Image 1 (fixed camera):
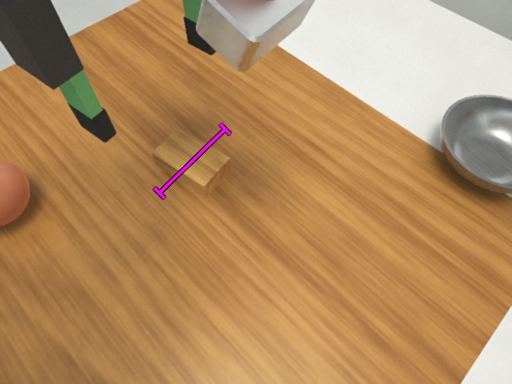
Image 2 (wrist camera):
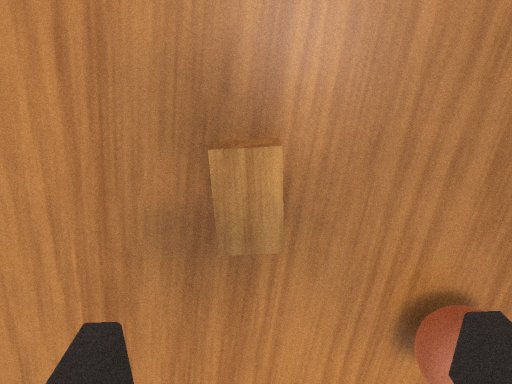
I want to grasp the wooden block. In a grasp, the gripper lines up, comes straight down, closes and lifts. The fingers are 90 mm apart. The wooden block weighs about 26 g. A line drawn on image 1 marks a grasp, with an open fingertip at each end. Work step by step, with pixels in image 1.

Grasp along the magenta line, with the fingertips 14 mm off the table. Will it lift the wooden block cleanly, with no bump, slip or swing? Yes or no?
Open fingertips: (159, 193) and (225, 129)
Way in: clear.
The fingers overlap it by 4 mm from their tips.
Width at the pads: 36 mm
Once gripped, the pads press on it head-on.
Weight: about 26 g
Center of mass: (192, 161), 3 mm horizontally from the middle of where it's gripped
The pads can hold that.
Answer: Yes
